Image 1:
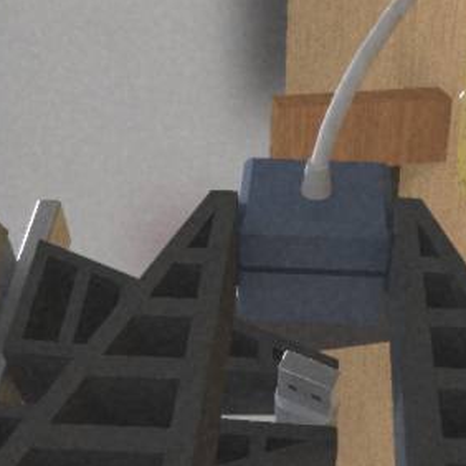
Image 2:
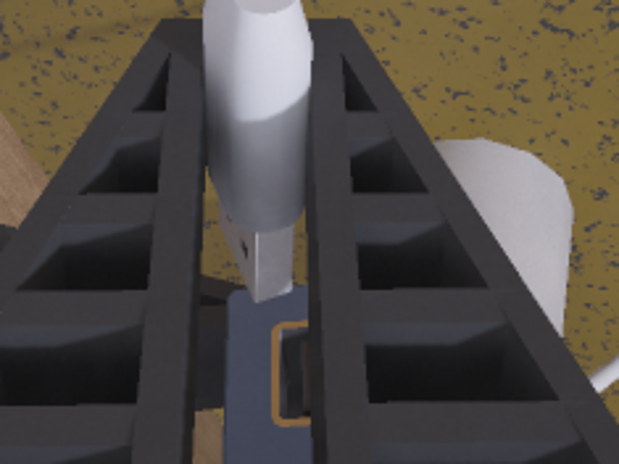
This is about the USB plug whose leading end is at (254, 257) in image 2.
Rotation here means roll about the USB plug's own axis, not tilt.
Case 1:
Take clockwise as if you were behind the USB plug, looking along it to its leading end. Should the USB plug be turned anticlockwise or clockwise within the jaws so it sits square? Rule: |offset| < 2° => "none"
clockwise
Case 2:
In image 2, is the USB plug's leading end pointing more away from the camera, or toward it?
away
